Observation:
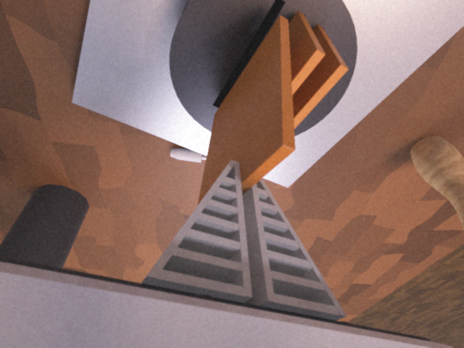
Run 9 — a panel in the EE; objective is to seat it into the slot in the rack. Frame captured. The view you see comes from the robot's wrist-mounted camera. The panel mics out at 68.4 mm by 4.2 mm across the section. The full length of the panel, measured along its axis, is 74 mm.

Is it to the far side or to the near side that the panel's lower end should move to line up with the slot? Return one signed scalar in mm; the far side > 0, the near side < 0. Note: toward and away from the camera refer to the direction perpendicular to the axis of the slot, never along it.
-1.5
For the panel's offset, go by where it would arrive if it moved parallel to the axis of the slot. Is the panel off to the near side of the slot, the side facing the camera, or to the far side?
far
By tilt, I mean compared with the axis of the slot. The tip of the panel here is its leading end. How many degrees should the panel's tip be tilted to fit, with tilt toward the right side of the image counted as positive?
-6°
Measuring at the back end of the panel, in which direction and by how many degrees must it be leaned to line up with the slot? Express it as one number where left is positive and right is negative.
-6°
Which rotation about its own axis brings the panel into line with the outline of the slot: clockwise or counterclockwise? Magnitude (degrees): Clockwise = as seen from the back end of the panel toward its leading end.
Clockwise, 1°
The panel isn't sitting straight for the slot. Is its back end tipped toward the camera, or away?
Away
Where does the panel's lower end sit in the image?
[245, 74]
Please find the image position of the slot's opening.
[244, 60]
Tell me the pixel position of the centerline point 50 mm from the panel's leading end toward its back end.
[237, 148]
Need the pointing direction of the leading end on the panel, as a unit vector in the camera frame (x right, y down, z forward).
[0.09, -0.80, 0.60]
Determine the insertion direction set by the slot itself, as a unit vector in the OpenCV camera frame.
[0.00, -0.70, 0.71]
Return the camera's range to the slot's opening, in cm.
16.5 cm
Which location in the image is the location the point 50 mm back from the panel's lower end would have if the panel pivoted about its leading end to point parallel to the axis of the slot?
[249, 136]
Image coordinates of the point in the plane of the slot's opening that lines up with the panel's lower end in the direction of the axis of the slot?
[244, 63]
